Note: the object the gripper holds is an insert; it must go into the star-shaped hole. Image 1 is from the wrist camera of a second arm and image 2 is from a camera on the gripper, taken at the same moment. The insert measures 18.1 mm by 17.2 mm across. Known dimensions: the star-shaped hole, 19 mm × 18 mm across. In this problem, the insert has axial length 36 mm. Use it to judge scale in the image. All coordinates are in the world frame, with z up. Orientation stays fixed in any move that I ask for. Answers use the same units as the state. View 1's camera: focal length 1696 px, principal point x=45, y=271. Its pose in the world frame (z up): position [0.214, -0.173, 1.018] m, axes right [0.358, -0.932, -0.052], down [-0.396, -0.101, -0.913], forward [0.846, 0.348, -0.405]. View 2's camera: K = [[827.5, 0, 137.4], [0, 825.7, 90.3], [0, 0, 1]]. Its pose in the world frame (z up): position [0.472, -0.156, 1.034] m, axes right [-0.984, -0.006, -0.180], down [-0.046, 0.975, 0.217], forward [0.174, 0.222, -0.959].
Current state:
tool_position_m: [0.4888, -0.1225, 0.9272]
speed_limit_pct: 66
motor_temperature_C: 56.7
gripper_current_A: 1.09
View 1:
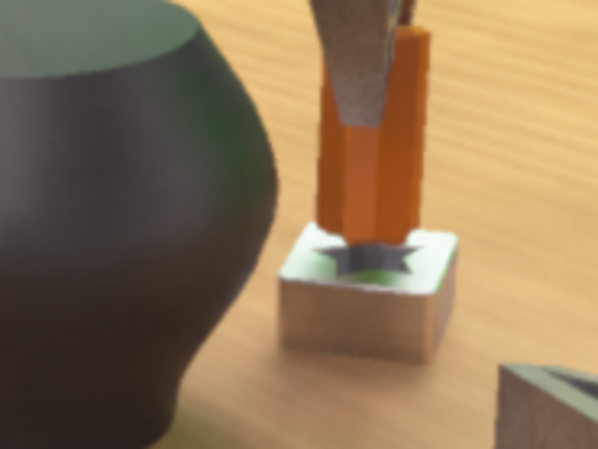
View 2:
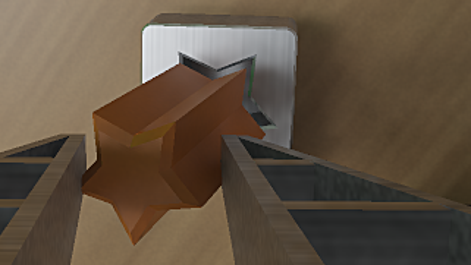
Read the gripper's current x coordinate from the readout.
0.4888 m
